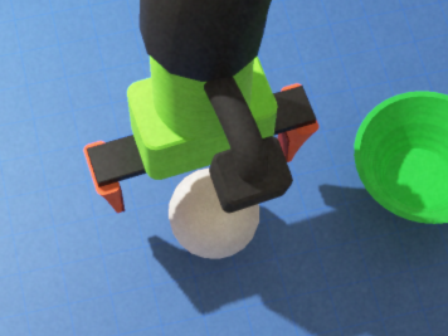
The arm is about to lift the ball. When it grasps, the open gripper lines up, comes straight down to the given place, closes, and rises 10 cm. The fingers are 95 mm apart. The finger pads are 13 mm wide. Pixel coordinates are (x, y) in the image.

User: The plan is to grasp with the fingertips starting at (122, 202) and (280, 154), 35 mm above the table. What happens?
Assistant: It slips out of the fingers as they lift.
